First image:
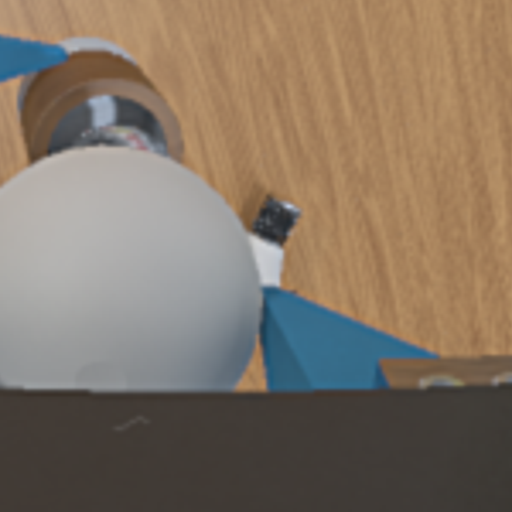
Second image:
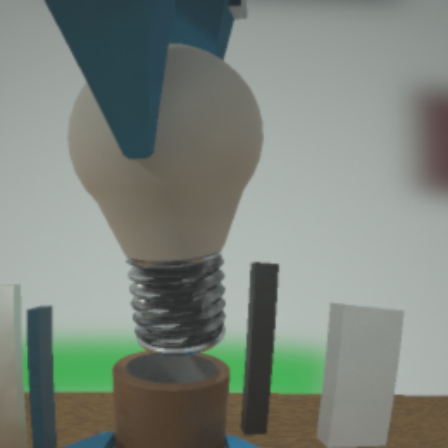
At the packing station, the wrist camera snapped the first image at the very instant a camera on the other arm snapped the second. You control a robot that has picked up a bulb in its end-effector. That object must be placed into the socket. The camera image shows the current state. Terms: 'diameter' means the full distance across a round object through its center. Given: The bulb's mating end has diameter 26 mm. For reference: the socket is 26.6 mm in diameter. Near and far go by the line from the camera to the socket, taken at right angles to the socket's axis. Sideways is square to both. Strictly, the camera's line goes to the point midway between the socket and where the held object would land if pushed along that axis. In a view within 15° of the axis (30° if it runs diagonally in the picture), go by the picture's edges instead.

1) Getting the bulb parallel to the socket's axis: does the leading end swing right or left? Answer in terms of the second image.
left
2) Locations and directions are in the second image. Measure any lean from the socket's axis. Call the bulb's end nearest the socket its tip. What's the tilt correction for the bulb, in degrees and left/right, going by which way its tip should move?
6° left
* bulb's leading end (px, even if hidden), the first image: (116, 181)
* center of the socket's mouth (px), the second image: (171, 366)
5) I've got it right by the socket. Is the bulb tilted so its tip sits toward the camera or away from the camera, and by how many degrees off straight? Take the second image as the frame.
Tip away from the camera, 10°
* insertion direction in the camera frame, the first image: [-0.20, -0.38, 0.90]
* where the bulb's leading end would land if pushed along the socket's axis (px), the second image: (180, 367)
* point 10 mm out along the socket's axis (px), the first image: (115, 171)
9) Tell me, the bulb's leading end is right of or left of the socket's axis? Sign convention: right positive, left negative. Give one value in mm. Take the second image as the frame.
+3
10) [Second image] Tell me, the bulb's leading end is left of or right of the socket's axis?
right
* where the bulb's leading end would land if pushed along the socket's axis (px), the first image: (108, 165)
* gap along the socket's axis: 9 mm
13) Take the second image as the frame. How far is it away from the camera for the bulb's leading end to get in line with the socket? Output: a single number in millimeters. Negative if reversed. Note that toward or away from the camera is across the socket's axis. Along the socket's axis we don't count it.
0
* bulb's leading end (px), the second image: (181, 336)
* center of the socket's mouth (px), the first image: (107, 154)
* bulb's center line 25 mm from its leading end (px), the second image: (174, 250)
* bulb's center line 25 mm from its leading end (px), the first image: (112, 226)
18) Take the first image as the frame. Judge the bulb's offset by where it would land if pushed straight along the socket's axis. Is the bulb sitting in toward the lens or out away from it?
out
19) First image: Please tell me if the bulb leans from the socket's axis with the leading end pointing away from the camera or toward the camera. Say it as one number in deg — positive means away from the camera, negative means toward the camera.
+8
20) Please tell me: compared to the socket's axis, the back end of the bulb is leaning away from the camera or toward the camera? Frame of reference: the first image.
toward
